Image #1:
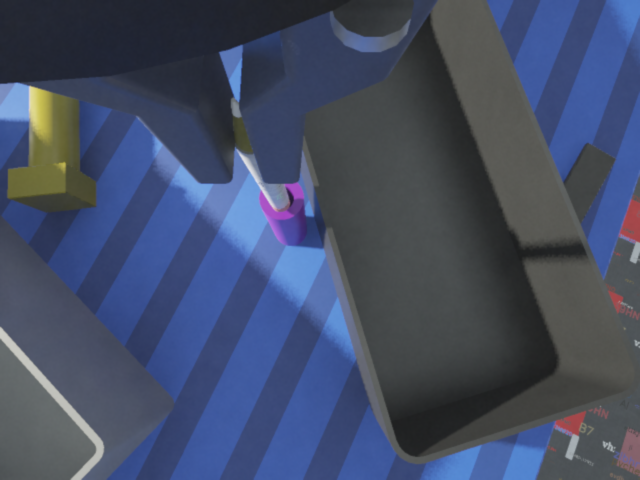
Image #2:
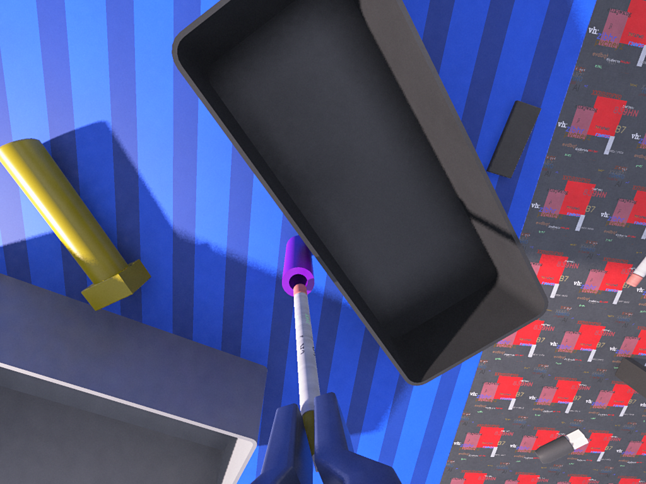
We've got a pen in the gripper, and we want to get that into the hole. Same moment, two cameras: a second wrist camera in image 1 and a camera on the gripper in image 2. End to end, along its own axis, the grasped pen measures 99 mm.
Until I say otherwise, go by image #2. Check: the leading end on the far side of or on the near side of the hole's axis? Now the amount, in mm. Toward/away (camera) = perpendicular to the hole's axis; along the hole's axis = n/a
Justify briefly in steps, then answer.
Image #2: leading end at (299, 288), hole at (298, 282)
Image #1: leading end at (280, 203), hole at (281, 197)
Let g be the gap along the axis, d the offset away from image #2's camera, and s the offset to the right in image #2
s ≈ 1.0 mm
In image #2 it looks 3.4 mm out along the axis: 0.41 g + 0.91 d - 0.01 s = 3.4
In image #1 it looks -2.1 mm out along the axis: 0.3 g - 0.77 d - 0.56 s = -2.1
Solving: g = 2.1 mm, d = 2.8 mm
Answer: Far side, 2.8 mm

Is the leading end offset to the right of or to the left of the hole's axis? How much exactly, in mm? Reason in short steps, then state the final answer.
Leading end at (299, 288), hole at (298, 282)
Gap along the axis ≈ 2.1 mm
Pushed straight in, it lands at (299, 287)
Its miss has a component of 1.7 px right
Scale that way ≈ 1.77 px/mm
Offset = 1.7 / 1.77 = 1.0 mm
Answer: Right, 1.0 mm

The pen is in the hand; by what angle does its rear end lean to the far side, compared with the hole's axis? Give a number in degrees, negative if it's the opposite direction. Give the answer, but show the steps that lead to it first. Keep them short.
If it were straight, the pen would be seen about 25° from end-on
It's seen about 31° from end-on
Its rear end leans 31 - 25 = 6° to the far side, so its leading end points to the near side
Answer: 6
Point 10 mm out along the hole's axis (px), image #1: (279, 190)
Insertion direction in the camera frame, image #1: [-0.01, 0.18, 0.98]
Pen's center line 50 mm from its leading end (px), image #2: (305, 350)
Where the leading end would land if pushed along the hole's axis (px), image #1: (281, 205)
